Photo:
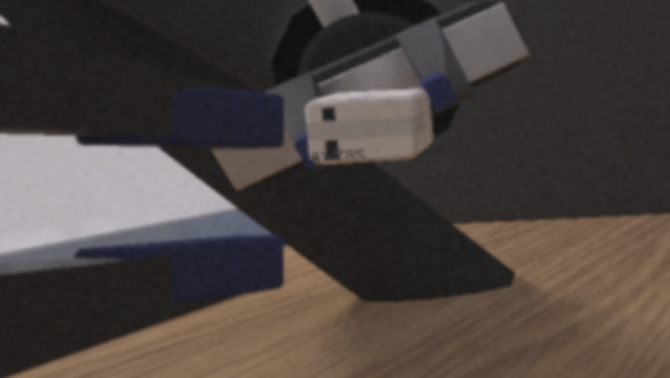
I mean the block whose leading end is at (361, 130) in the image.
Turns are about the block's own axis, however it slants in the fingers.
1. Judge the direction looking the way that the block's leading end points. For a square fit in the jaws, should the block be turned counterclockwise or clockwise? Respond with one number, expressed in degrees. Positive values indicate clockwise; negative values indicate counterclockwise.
23
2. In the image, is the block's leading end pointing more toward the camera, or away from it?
Toward
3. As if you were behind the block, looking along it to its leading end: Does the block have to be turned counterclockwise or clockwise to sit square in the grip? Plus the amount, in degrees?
Clockwise, 23°
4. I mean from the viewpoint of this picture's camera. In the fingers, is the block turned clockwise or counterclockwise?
Clockwise
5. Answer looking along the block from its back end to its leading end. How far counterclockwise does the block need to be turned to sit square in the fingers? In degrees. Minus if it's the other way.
-23
